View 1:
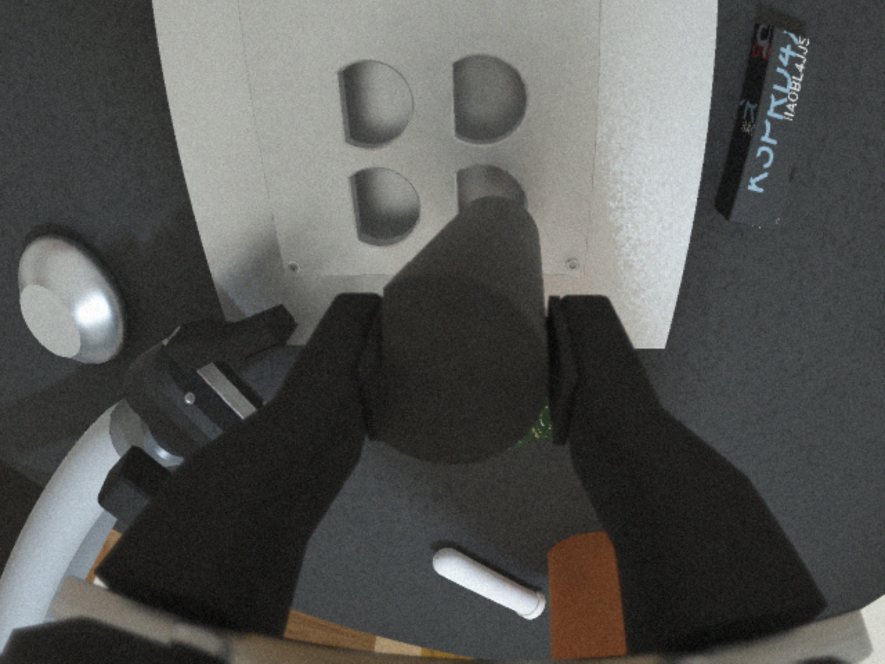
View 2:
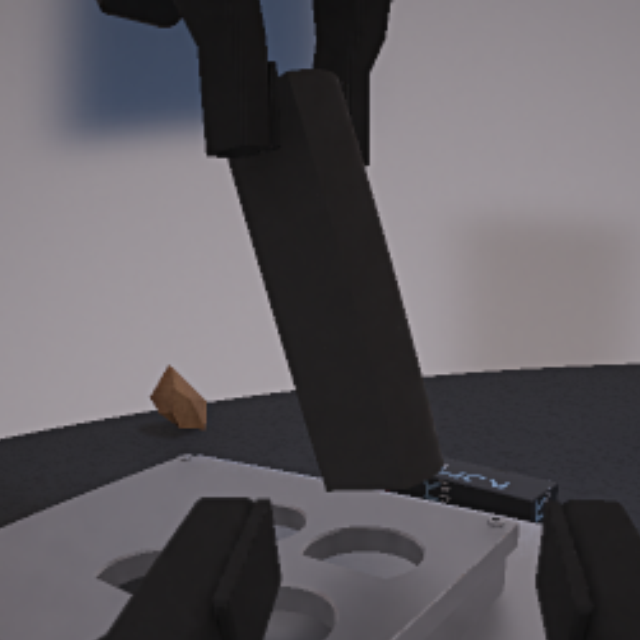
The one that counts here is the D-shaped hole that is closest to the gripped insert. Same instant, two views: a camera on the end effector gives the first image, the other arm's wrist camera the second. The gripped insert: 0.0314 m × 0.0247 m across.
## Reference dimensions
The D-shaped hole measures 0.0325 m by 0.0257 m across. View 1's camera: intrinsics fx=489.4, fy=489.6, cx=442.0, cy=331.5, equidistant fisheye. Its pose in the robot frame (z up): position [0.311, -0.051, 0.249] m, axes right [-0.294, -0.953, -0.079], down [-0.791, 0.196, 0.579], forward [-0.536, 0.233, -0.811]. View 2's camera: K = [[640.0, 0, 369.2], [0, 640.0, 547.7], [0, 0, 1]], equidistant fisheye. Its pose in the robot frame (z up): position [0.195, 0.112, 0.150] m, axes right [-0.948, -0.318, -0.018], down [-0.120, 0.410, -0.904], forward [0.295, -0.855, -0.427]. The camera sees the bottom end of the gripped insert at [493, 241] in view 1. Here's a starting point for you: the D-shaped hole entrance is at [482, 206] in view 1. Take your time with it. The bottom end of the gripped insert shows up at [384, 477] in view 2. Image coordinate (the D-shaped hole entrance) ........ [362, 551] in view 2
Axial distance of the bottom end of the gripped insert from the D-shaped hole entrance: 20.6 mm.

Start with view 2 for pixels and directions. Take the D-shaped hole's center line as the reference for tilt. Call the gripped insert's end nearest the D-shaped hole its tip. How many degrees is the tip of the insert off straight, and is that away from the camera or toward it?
3°, toward the camera
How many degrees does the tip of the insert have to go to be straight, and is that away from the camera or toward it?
3°, away from the camera
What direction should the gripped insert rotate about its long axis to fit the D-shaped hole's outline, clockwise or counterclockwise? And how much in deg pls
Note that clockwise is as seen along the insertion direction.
Counterclockwise, 4 degrees
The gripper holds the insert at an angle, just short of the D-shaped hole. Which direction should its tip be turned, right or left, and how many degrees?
Left, 14 degrees
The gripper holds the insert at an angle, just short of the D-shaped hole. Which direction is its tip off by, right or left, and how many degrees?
Right, 14 degrees
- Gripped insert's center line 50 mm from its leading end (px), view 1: [478, 281]
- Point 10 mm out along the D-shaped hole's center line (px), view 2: [361, 516]
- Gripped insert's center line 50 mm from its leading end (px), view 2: [331, 286]
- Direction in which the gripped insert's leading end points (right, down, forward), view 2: [0.26, 0.90, 0.36]
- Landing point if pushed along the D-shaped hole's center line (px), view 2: [385, 550]
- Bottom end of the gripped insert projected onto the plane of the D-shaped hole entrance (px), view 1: [492, 218]
